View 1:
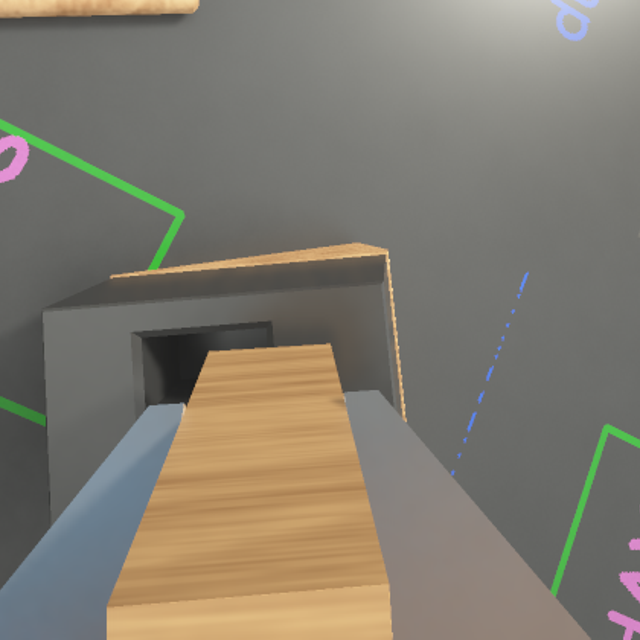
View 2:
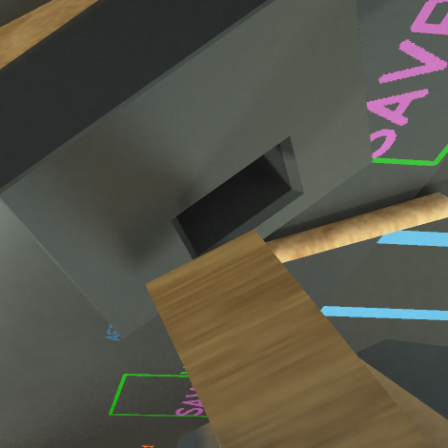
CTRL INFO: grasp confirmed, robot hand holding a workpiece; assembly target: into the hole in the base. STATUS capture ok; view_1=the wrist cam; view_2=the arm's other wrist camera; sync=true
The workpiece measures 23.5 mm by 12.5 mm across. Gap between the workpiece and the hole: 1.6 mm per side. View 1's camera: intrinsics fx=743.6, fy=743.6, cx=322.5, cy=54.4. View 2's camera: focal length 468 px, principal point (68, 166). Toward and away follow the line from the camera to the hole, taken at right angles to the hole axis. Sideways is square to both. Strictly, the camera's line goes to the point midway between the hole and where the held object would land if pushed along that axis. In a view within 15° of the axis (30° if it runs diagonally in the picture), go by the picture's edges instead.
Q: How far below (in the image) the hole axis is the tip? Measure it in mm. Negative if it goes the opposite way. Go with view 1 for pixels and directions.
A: -1.5
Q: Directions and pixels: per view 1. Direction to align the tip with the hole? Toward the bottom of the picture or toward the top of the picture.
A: down
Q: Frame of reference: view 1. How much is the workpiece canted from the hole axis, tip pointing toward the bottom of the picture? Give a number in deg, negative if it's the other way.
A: 0
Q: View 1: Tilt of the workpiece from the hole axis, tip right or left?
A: left
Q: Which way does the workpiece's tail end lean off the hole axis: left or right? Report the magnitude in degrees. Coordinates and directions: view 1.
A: right, 8°
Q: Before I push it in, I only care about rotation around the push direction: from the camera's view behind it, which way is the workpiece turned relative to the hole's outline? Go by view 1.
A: Clockwise
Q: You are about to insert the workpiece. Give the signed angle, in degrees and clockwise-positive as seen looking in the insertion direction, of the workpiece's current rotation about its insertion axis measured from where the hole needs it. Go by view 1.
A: +3°
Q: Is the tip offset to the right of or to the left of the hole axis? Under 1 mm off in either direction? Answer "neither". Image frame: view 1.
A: right
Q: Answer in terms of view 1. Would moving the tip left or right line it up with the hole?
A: left
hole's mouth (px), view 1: (204, 374)
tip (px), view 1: (271, 381)
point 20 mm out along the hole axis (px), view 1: (175, 407)
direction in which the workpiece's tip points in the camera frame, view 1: [-0.05, 0.14, 0.99]
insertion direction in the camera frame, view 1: [0.09, 0.13, 0.99]
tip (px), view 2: (206, 274)
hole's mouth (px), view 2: (241, 206)
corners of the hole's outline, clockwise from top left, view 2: (179, 220), (284, 145), (297, 192), (201, 260)
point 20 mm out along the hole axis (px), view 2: (311, 266)
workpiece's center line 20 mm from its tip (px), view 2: (261, 362)
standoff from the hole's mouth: 8.7 mm
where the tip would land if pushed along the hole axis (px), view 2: (183, 247)
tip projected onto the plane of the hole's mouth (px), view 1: (278, 368)
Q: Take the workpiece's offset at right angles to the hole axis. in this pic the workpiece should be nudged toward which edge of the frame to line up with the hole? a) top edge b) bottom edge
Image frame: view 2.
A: a
